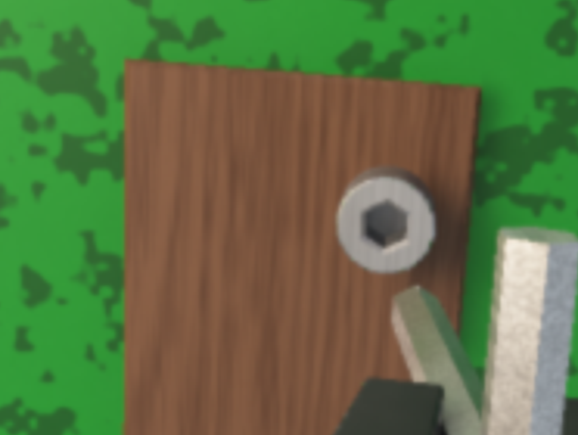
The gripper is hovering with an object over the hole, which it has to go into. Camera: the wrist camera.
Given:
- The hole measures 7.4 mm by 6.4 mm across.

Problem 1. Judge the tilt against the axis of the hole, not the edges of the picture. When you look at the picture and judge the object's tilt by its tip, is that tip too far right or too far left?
The tip is too far left.

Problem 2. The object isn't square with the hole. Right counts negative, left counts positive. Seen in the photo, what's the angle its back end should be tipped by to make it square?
7°

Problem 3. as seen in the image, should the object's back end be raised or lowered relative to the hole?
it should be lowered.

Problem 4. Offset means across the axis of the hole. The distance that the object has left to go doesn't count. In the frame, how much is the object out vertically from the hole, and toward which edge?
1.8 mm, toward the bottom edge

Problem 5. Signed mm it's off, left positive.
-4.9 mm

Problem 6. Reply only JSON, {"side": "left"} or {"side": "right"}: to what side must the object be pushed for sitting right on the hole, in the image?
{"side": "left"}

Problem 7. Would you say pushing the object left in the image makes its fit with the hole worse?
No
